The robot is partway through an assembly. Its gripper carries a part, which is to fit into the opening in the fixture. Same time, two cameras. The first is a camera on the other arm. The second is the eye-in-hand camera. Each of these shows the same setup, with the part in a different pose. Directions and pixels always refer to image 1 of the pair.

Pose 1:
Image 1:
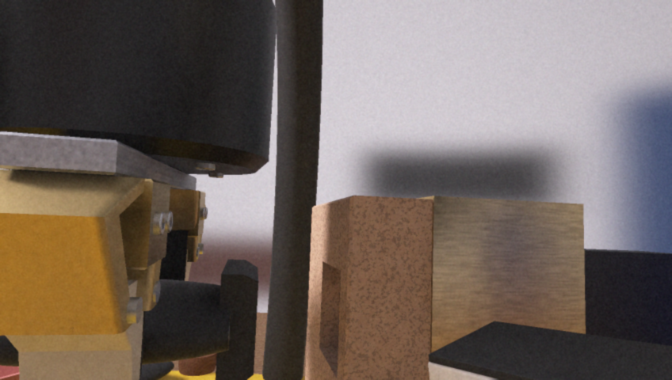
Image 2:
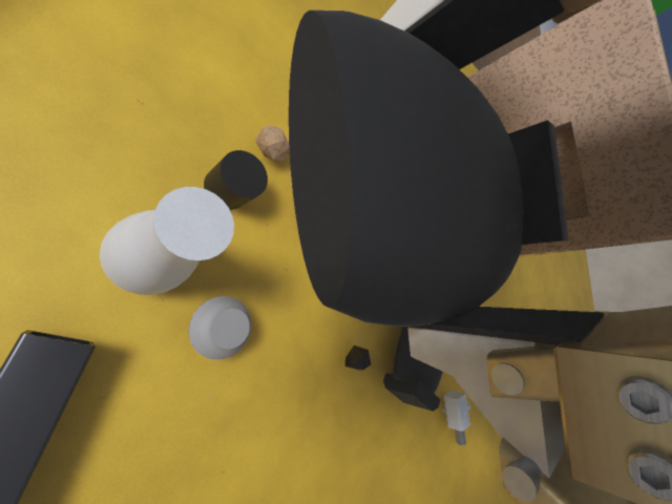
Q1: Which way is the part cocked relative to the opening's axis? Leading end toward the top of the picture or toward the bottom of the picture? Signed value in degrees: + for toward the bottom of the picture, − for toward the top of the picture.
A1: 0

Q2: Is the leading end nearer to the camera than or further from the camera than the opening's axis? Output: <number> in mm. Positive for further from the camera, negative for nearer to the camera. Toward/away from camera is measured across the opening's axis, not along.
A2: -7.1

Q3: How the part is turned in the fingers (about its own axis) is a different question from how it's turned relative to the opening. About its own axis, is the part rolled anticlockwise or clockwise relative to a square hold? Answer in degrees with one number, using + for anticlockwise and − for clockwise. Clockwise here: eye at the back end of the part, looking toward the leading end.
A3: 0

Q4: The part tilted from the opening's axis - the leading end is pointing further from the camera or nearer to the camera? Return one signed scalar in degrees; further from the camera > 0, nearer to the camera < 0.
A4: 0

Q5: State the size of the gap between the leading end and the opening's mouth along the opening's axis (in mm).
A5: 23.9 mm

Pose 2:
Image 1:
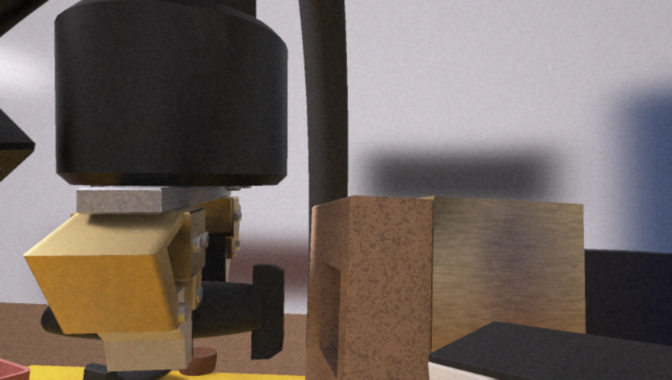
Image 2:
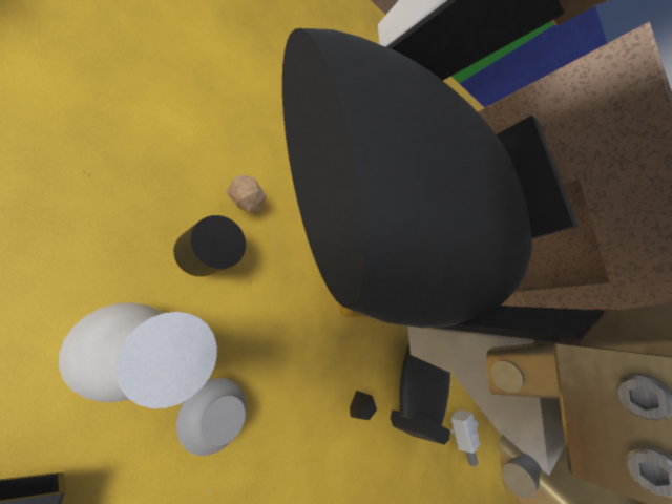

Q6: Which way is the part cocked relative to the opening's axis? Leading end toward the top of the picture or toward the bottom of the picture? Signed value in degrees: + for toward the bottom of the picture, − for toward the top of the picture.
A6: -1

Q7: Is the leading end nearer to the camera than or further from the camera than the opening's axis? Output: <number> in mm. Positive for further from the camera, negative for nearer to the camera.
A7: 15.7

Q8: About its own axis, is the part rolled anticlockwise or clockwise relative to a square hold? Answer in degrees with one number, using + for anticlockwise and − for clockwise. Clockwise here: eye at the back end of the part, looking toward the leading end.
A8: 11

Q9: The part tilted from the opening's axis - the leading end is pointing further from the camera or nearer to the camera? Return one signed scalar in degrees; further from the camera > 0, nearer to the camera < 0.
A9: -6

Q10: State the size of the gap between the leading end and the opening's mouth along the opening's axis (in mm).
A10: 13.6 mm

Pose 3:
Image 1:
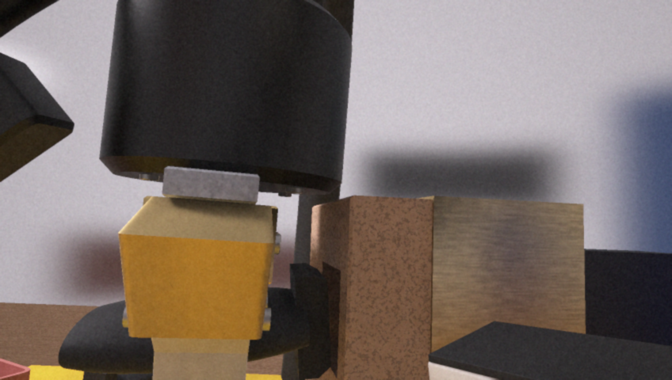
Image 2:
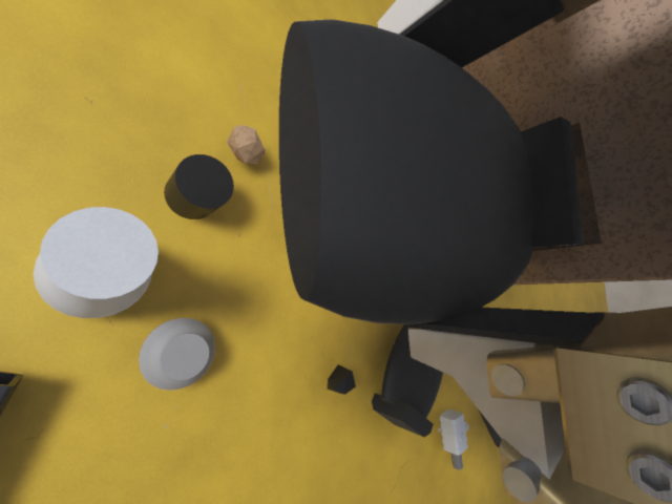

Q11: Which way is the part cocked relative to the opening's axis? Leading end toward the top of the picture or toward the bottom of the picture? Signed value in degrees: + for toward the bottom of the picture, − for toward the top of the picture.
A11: -4

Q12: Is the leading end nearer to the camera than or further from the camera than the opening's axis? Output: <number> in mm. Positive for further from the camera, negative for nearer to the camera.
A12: 0.0

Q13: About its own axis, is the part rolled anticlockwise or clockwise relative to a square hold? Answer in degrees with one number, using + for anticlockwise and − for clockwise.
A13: 0

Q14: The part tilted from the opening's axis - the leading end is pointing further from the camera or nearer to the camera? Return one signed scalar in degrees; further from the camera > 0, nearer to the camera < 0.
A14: -3

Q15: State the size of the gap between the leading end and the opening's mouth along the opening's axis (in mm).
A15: 1.8 mm

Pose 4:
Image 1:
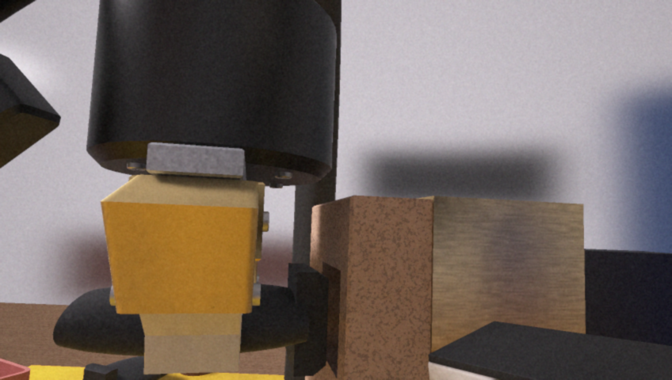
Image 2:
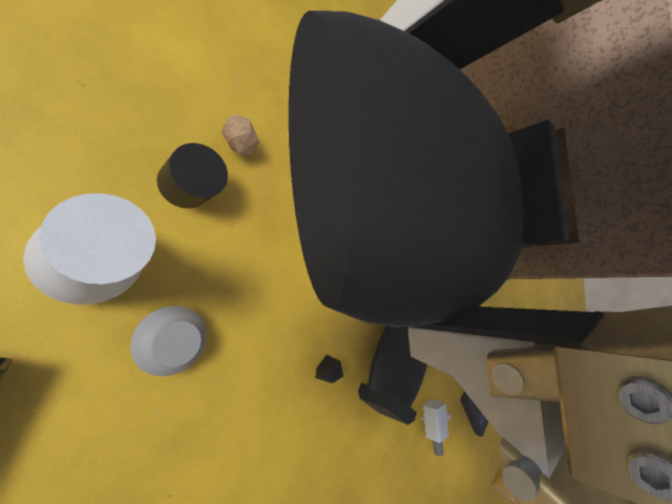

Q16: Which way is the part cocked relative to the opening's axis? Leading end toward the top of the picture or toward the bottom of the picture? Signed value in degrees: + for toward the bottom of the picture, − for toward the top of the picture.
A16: 0

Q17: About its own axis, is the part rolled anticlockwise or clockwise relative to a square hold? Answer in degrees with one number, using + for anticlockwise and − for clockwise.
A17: 0

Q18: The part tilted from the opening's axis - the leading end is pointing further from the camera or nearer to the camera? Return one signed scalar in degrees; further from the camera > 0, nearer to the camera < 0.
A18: 0

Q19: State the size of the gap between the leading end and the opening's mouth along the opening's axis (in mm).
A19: 2.8 mm

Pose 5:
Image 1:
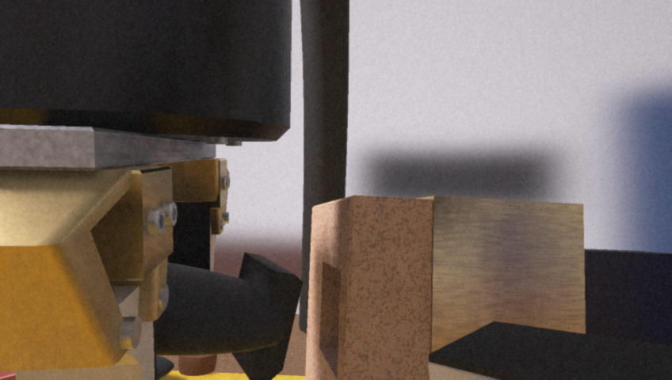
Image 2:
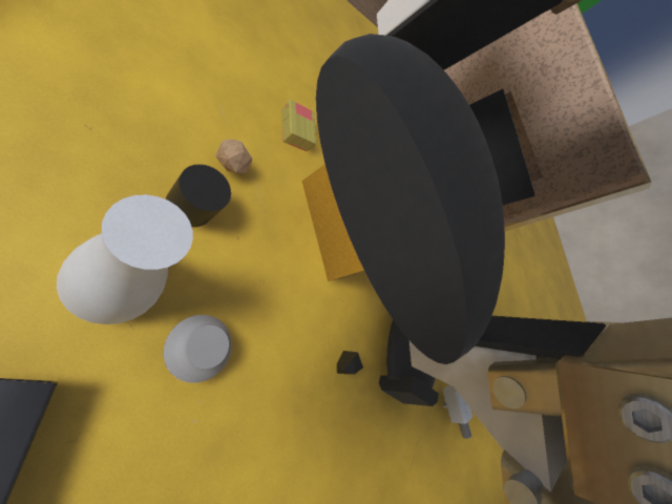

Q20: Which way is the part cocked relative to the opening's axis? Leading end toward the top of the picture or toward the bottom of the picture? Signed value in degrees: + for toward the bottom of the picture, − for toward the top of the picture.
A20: 5

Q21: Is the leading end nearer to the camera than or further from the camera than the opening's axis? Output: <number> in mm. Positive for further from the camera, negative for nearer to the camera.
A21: -4.8

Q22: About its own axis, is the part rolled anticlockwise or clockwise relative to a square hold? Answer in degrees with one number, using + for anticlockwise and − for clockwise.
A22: 8

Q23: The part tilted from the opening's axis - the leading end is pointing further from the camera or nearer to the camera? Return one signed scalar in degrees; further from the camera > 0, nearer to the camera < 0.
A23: 20

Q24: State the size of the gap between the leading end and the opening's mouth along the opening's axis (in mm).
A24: 17.4 mm
